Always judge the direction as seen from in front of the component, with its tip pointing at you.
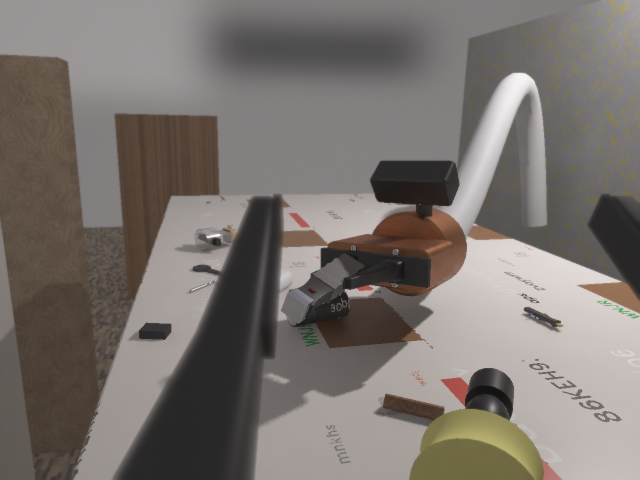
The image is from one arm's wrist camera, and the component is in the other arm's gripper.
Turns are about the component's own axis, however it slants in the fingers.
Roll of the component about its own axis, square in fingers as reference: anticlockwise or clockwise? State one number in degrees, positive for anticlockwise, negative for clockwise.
-28

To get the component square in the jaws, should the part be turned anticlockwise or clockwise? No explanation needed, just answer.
anticlockwise
